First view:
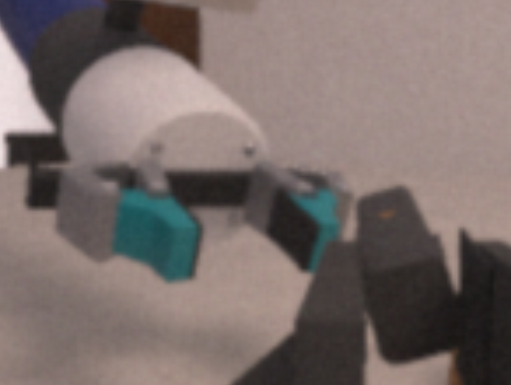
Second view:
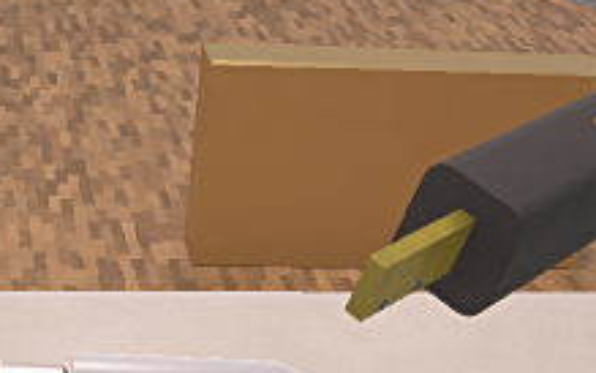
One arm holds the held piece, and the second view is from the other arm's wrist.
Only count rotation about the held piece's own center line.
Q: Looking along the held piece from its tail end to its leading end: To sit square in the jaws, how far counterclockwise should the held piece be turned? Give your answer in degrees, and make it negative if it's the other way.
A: -15

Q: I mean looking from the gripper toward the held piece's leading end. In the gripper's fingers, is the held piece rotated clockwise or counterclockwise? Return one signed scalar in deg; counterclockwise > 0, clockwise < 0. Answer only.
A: 15

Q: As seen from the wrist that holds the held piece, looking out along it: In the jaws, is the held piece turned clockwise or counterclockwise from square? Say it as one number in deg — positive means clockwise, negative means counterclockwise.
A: -15
